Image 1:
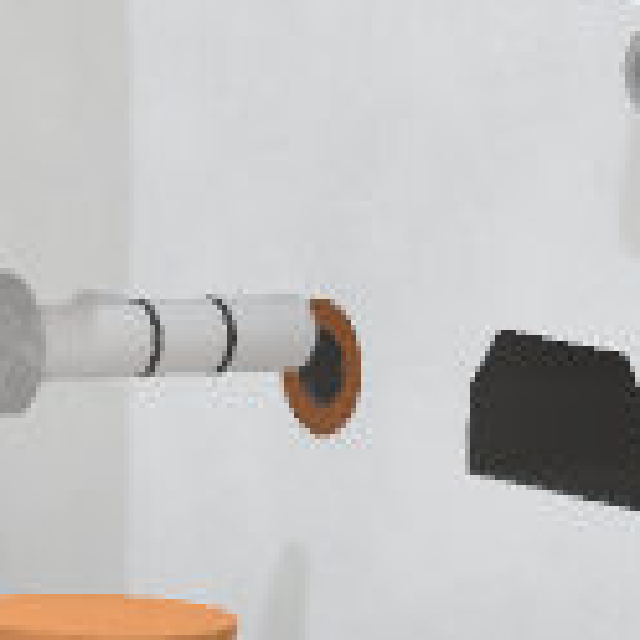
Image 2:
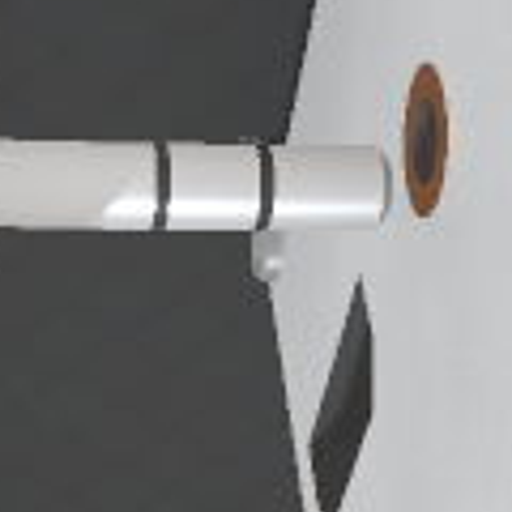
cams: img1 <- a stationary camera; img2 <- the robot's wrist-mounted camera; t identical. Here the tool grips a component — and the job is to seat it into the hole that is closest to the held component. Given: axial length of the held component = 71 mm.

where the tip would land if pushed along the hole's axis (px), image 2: [429, 186]
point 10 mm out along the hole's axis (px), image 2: [295, 140]
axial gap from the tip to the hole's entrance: 3.4 mm
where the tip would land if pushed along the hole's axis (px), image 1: [334, 330]
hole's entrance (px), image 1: [321, 367]
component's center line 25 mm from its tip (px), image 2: [46, 184]
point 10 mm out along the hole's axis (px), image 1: [225, 371]
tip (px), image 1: [301, 331]
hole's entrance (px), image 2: [424, 140]
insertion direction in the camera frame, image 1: [0.83, -0.06, 0.56]
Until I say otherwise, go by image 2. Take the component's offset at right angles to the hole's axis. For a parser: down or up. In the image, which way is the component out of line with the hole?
down
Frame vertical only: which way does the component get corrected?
Toward the top
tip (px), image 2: [384, 187]
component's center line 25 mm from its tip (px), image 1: [56, 341]
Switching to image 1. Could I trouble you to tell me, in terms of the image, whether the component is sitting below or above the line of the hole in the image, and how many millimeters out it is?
Above, 3.1 mm
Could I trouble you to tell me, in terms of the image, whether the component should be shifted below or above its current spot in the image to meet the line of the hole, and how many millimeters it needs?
Below, 3.1 mm
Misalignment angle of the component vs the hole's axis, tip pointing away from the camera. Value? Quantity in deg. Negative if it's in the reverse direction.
0.0
